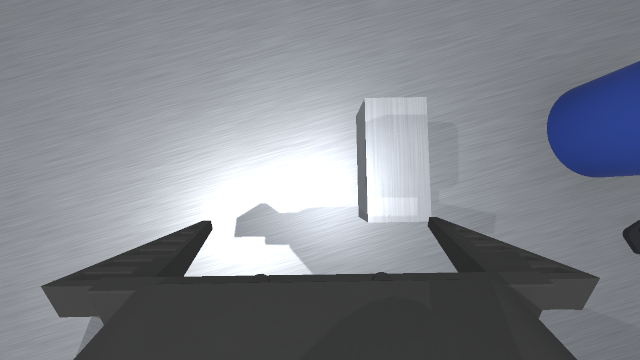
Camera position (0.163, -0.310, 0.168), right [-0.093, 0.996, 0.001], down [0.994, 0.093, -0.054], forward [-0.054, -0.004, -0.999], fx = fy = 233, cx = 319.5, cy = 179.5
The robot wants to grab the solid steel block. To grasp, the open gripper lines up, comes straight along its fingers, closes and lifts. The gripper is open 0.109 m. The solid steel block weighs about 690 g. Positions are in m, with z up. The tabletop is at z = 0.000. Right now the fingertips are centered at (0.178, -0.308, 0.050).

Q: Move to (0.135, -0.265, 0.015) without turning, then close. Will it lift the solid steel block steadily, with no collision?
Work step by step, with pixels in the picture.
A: Open fingertips: (307, 158) and (471, 156)
Their height above the table: 0.015 m
Way in: clear.
The fingers overlap it by 0.021 m from their tips.
Width at the pads: 0.036 m
Once gripped, the pads press on it head-on.
Weight: about 690 g
Center of mass: (389, 162)
The pads can hold that.
Answer: Yes
